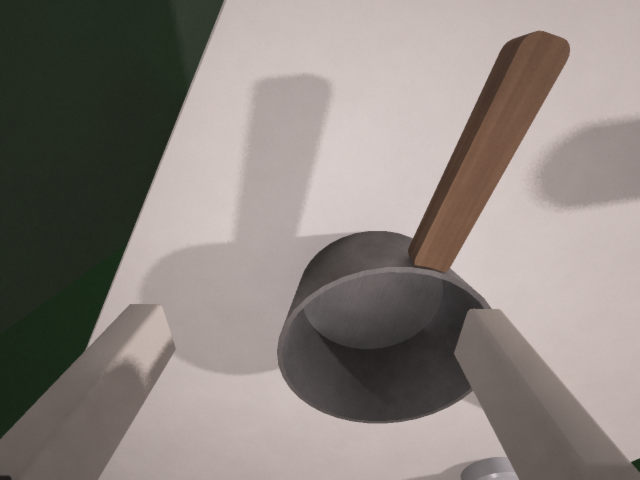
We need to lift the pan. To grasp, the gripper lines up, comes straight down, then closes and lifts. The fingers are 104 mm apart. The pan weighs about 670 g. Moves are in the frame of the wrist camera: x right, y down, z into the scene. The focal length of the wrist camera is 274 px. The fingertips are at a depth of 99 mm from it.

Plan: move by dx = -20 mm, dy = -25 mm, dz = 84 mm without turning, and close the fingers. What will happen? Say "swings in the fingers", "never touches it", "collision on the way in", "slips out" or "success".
collision on the way in

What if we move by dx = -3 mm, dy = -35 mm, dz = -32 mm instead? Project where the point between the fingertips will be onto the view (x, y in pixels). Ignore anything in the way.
(299, 228)
